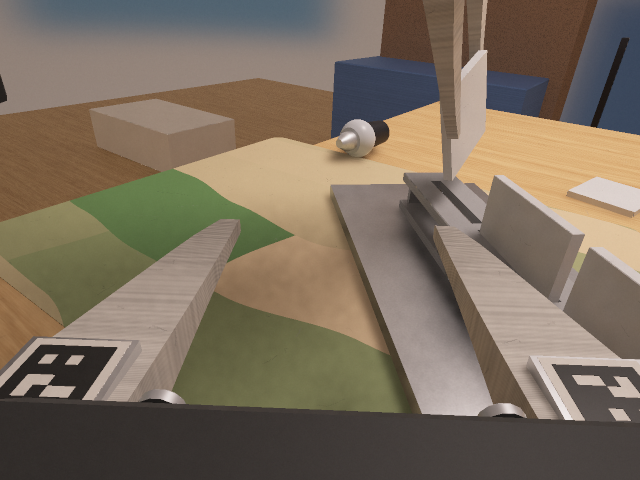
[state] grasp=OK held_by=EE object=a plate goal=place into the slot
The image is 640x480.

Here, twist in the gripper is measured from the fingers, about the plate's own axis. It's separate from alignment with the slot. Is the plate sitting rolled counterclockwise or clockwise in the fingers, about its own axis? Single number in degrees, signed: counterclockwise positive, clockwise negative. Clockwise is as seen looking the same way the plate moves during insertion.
-9
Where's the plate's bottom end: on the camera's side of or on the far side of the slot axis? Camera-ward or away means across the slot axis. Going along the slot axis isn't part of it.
Far side
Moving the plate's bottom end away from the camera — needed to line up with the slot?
No
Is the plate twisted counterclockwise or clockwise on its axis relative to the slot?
Clockwise
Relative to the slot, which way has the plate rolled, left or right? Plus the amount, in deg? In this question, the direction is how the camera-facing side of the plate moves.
42° left
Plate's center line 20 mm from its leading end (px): [465, 115]
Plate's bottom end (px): [465, 154]
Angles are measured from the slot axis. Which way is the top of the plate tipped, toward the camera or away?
toward
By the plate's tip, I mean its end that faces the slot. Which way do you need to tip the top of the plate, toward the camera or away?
away
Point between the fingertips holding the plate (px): [465, 109]
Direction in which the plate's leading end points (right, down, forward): [0.22, 0.74, 0.63]
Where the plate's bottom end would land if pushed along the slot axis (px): [458, 187]
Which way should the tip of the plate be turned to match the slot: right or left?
Left
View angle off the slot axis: 68°
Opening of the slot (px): [454, 200]
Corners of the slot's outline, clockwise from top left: [430, 180], [440, 180], [483, 223], [471, 223]
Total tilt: 18°
